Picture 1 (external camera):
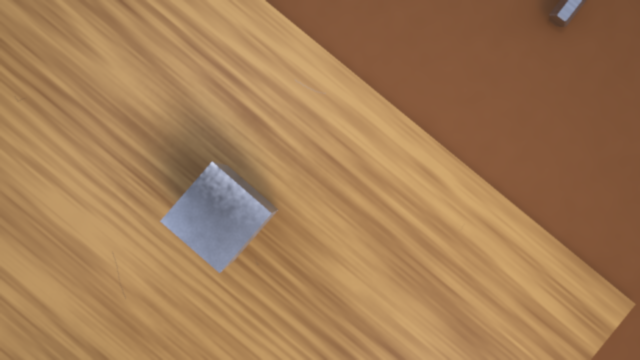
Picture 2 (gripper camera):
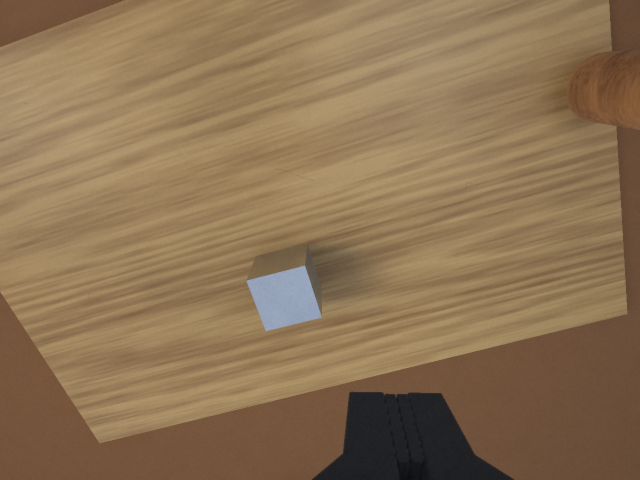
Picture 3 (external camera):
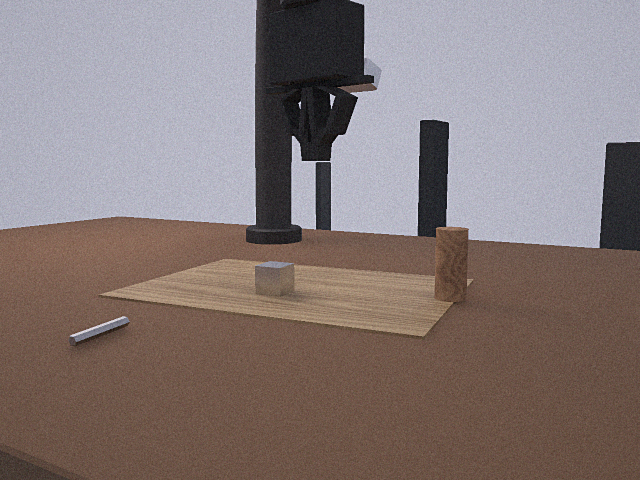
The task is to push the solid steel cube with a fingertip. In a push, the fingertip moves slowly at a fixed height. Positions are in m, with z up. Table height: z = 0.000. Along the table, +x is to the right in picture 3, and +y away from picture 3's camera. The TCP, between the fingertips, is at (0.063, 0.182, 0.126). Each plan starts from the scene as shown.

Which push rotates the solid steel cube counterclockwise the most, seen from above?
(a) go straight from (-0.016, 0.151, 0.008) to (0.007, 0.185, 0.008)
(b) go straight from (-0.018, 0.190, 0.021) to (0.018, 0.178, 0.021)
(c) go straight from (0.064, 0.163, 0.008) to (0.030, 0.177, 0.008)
(b)

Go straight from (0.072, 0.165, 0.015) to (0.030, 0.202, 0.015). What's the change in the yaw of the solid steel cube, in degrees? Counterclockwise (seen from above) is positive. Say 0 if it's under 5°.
58

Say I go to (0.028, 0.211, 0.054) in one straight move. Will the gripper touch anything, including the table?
No.

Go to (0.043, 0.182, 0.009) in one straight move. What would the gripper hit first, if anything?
The solid steel cube

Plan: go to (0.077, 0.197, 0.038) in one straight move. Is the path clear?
Yes
